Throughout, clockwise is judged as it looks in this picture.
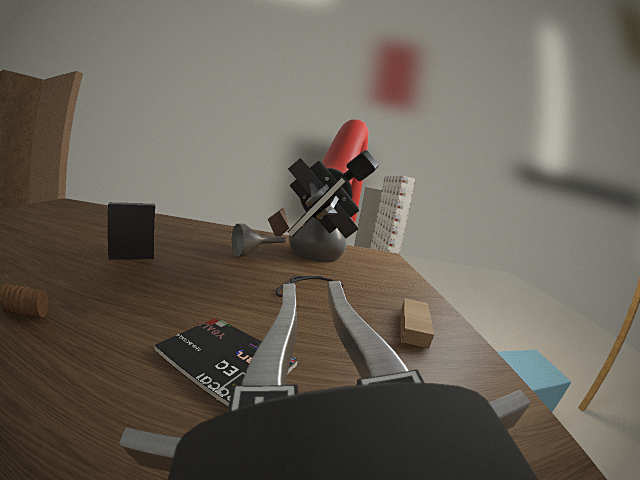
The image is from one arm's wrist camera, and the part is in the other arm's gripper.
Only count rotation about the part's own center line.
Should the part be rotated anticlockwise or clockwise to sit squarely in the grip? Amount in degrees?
6° clockwise
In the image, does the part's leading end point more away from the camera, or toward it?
Toward
